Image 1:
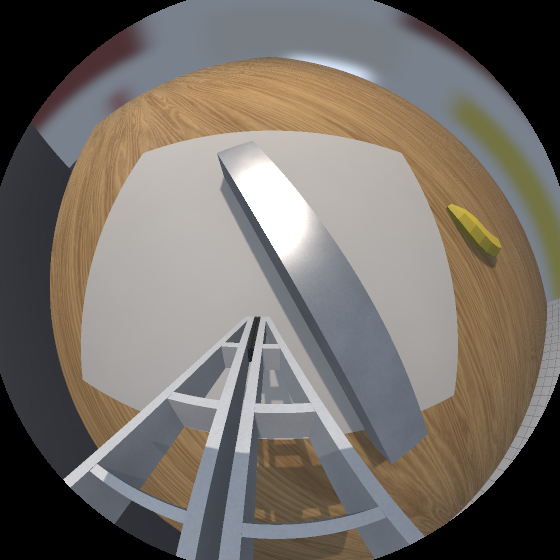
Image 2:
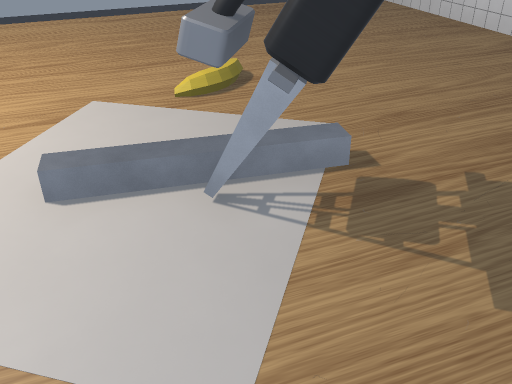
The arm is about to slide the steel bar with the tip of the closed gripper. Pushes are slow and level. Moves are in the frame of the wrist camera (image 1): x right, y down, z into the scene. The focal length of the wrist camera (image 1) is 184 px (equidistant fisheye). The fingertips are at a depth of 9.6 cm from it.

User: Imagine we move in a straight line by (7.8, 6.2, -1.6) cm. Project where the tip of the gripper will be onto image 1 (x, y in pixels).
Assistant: (385, 415)

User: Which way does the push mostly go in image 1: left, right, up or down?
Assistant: right

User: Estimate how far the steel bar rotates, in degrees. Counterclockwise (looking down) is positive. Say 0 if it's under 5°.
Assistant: 8

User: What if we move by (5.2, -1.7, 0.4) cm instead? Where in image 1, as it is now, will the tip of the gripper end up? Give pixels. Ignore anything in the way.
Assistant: (350, 290)

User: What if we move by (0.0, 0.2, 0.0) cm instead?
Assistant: (258, 326)

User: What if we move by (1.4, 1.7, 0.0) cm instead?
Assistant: (284, 351)
